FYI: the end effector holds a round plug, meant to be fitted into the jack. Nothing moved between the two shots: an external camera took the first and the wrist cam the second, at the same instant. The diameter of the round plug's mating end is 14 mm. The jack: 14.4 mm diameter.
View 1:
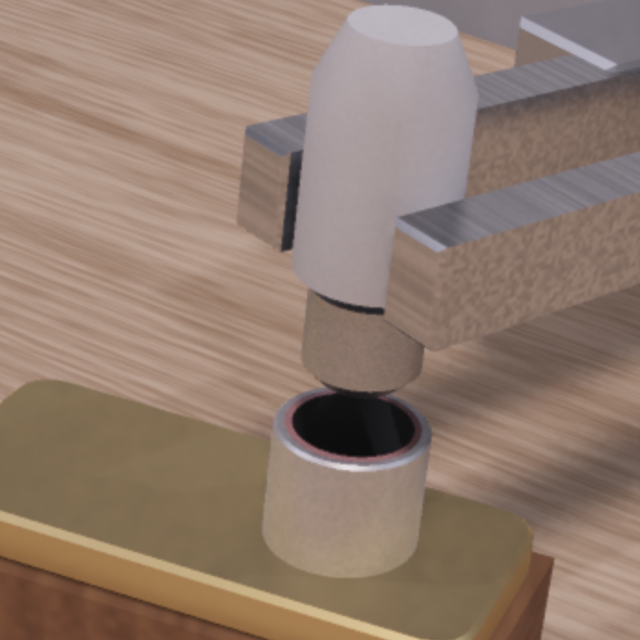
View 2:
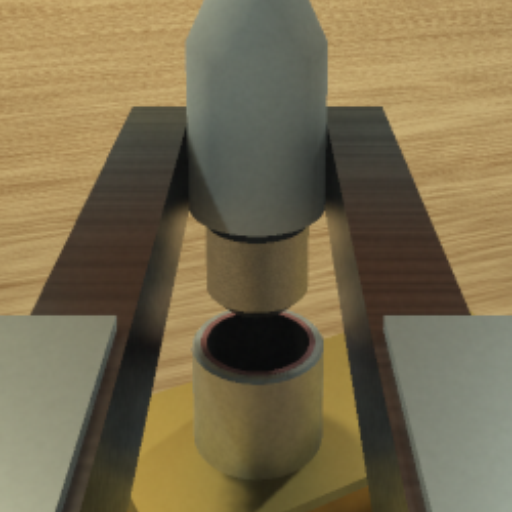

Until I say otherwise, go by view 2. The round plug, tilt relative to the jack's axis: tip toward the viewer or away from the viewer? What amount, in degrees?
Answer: 0.0°

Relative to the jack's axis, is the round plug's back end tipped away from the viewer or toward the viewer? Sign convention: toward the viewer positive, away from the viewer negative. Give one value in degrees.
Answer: 0.0

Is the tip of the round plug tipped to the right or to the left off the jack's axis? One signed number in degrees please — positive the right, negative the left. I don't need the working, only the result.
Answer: 0.0
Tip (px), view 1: (359, 376)
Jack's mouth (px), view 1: (353, 424)
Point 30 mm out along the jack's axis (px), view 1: (381, 193)
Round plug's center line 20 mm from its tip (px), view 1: (378, 221)
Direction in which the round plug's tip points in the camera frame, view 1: [-0.16, 0.91, 0.39]
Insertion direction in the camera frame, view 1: [-0.16, 0.91, 0.39]
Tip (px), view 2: (257, 298)
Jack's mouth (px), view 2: (258, 340)
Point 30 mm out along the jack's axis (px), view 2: (257, 138)
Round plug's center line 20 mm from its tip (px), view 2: (257, 163)
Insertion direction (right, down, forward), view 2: [0.00, 0.97, 0.24]
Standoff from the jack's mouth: 6.6 mm
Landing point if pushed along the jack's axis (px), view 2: (257, 340)
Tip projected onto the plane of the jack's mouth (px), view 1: (353, 425)
